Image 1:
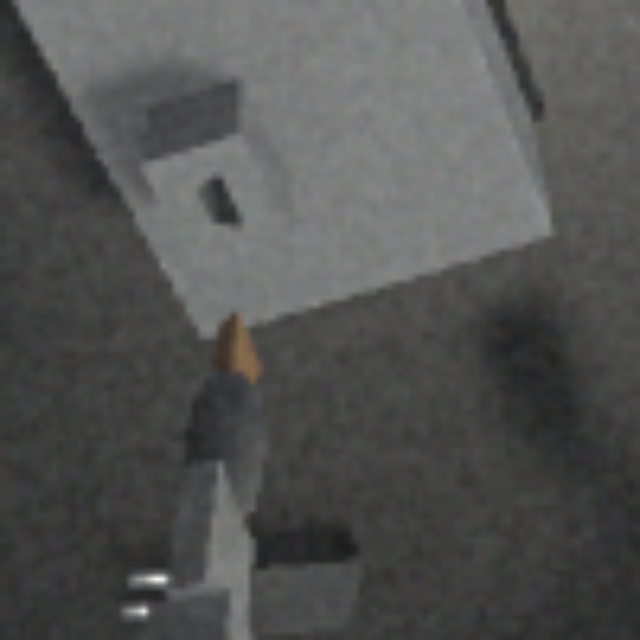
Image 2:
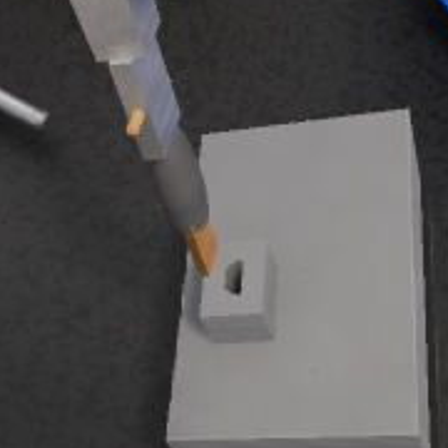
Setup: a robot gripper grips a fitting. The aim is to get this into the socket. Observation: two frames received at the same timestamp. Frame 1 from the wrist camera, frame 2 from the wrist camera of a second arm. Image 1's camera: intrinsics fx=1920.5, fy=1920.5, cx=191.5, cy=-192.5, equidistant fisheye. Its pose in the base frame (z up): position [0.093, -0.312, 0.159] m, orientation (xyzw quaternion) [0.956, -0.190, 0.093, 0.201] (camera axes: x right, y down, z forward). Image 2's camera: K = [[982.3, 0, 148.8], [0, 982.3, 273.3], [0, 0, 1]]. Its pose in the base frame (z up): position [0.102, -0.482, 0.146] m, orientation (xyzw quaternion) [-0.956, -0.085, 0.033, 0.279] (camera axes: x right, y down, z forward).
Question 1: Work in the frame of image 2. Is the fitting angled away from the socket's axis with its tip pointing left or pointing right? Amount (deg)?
5 deg left
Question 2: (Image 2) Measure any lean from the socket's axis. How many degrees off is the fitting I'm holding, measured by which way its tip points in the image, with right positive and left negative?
-5°
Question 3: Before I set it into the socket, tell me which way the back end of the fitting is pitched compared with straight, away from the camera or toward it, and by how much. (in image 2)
Away from the camera by 9°
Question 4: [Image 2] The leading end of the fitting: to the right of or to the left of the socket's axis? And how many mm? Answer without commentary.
2.3 mm left
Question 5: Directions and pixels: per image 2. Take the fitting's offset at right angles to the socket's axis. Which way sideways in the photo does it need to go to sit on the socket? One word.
right
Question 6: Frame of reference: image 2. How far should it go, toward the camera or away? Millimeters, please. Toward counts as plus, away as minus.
-4.3 mm
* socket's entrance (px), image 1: (218, 203)
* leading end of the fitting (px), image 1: (236, 338)
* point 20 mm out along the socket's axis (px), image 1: (215, 372)
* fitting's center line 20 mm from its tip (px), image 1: (219, 495)
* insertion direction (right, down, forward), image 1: [0.02, -0.47, 0.88]
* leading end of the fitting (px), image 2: (207, 262)
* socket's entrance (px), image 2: (233, 277)
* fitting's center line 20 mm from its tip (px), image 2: (165, 144)
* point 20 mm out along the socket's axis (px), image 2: (194, 191)
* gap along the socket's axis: 11.4 mm
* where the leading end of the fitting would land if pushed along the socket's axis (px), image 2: (229, 307)
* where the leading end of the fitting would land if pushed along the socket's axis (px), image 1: (237, 245)
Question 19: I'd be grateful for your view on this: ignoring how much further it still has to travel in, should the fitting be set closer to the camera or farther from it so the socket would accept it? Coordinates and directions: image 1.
closer
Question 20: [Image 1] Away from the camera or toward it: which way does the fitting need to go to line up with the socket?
toward
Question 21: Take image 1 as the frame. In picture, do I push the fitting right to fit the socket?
No
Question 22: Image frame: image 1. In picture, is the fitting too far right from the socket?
Yes
